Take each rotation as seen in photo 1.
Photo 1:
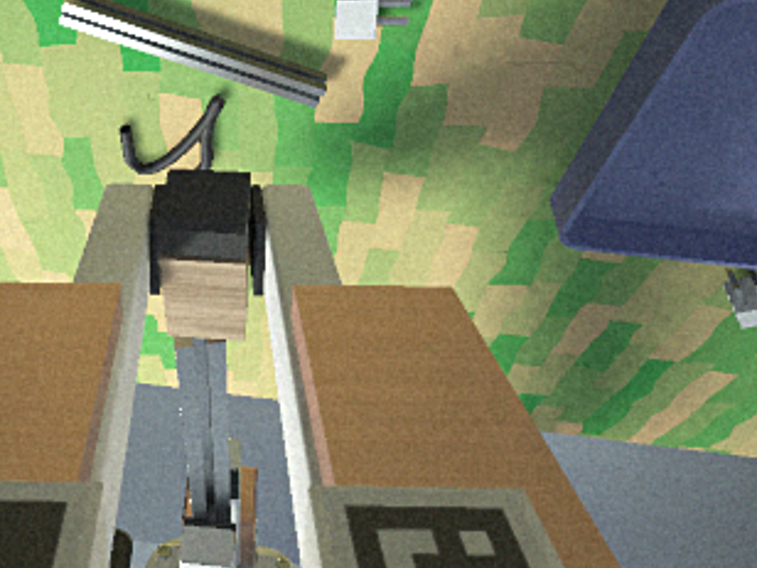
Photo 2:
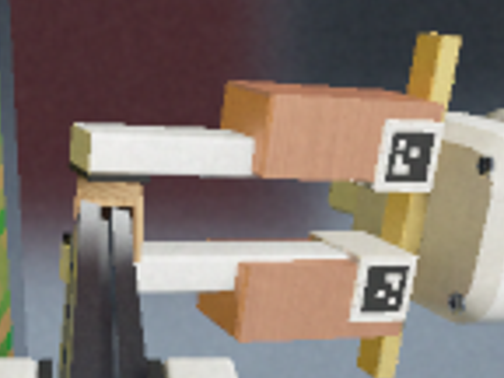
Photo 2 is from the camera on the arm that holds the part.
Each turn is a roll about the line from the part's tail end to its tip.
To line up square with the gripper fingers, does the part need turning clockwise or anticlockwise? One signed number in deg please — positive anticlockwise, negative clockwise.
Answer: -15
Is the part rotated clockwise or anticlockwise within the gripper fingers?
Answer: Anticlockwise
